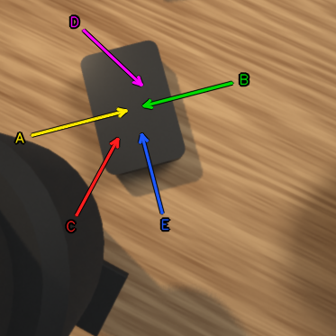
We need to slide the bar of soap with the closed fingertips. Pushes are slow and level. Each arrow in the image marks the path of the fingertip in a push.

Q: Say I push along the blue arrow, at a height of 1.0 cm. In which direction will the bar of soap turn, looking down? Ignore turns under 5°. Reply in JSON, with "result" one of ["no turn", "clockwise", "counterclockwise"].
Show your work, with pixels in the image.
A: The push goes from (162, 212) to (141, 134).
In the image, it goes mostly up.
The center of mass is at (133, 109).
The push's line passes through the center of mass.
Pushing up, through the center of mass, slides it with almost no turn.
Answer: {"result": "no turn"}
